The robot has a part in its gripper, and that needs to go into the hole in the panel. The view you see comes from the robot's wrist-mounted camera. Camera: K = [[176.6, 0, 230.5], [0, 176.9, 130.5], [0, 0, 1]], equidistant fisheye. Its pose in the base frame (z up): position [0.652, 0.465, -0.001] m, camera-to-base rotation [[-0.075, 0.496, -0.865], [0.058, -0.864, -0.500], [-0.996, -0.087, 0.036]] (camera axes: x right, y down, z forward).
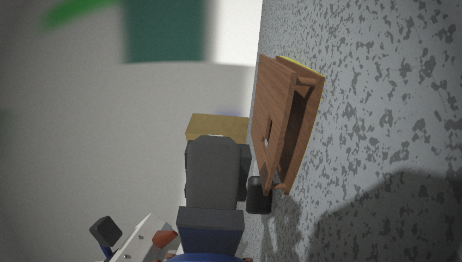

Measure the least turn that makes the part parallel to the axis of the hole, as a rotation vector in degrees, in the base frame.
[3, -1, 0]
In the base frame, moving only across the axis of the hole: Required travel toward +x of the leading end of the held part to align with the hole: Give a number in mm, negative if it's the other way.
-29
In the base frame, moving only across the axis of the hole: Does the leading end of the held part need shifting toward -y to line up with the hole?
No
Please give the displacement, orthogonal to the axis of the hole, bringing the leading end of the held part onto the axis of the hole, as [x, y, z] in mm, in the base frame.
[-28.5, 9.9, 2.7]
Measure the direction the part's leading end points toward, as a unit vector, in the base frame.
[-0.11, -0.05, -0.99]
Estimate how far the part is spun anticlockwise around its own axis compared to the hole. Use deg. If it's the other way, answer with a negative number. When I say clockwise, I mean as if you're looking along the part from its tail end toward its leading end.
1
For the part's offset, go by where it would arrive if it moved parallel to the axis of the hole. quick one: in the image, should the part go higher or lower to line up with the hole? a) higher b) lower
a
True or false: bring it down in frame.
False
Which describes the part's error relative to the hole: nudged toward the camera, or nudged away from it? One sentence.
It's nudged toward the camera.
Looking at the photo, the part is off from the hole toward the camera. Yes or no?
Yes
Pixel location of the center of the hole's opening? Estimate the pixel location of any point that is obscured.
(266, 135)
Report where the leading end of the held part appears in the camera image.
(246, 169)
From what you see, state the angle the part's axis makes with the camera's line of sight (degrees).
79 degrees
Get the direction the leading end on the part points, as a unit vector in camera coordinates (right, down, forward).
[0.99, 0.08, 0.08]
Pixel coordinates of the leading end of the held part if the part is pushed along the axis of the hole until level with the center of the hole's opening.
(271, 169)
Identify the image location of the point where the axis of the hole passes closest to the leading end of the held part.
(244, 135)
